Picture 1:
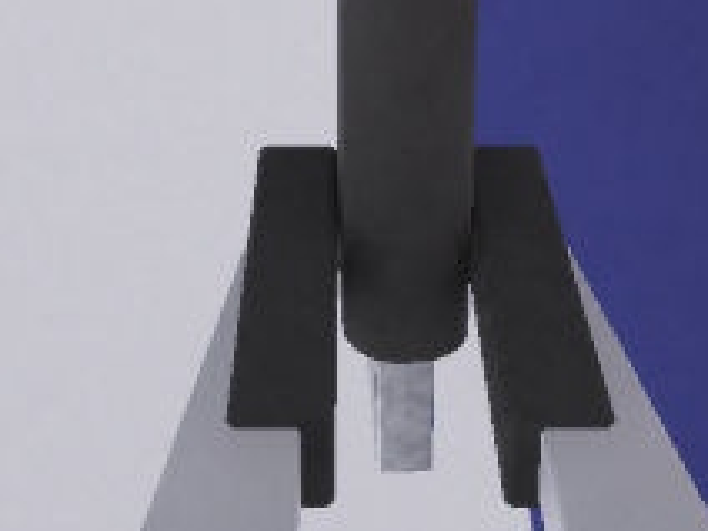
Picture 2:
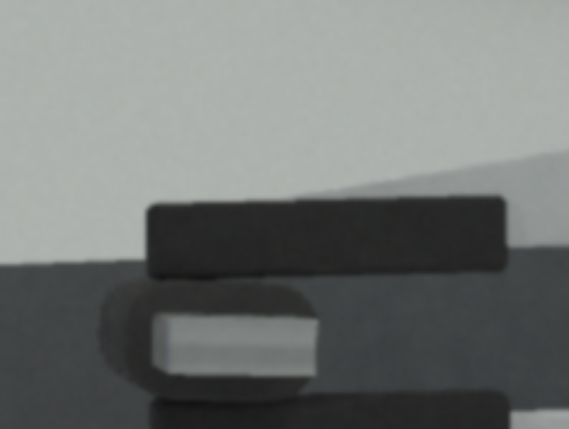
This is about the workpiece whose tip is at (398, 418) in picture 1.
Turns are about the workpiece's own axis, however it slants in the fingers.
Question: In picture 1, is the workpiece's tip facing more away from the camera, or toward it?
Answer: Away
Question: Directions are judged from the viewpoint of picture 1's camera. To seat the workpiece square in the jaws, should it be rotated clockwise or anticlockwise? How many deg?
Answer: 3° clockwise
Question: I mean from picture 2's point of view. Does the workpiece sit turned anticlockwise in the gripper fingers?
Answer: No
